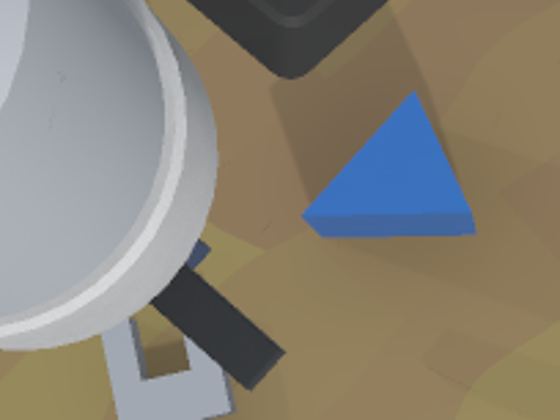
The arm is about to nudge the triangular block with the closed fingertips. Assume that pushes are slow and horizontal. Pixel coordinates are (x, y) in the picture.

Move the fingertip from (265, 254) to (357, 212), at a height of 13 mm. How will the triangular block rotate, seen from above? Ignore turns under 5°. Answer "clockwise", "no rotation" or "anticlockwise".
no rotation
